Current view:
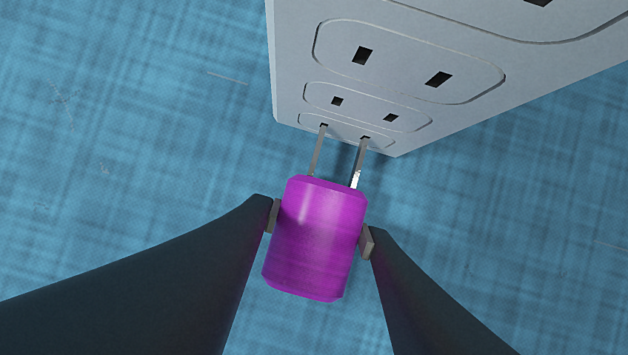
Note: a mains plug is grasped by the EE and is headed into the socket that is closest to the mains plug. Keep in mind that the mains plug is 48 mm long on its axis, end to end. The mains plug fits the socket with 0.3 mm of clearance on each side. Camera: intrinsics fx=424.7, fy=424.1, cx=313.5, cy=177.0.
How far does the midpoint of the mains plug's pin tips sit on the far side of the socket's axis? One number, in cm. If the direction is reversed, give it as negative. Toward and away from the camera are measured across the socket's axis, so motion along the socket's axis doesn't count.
0.00
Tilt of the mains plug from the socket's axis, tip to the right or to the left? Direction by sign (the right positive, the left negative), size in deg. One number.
0
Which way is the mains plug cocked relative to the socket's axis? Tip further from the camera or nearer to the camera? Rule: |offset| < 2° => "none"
none
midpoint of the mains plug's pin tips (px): [344, 132]
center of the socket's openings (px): [344, 131]
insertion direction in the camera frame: [0.28, -0.96, 0.09]
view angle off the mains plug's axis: 78°
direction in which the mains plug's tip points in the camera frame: [0.27, -0.96, 0.08]
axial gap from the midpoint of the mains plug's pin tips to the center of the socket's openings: 0.02 cm
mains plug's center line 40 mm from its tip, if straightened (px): [306, 265]
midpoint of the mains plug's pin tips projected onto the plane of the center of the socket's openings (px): [344, 131]
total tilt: 0°
